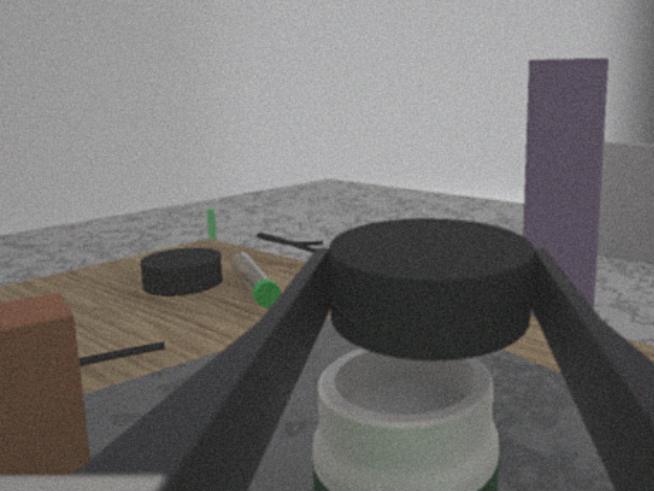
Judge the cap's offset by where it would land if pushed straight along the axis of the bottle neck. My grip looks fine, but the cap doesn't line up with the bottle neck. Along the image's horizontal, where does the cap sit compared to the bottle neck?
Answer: To the right of it.

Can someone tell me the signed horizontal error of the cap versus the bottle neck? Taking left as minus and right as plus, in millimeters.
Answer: +6.6 mm

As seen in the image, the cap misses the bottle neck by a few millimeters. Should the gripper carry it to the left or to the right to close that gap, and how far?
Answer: To the left, 6.6 mm

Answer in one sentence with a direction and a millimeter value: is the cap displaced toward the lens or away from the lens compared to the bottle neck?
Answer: It is displaced 3.0 mm toward the lens.

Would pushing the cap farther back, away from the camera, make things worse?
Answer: No

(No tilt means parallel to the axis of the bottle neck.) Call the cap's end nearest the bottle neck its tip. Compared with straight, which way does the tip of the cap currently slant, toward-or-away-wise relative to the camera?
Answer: Away from the camera

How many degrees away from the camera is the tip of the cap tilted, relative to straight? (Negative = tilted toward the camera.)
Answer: 2°

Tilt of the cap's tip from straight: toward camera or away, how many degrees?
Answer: Away, 2°
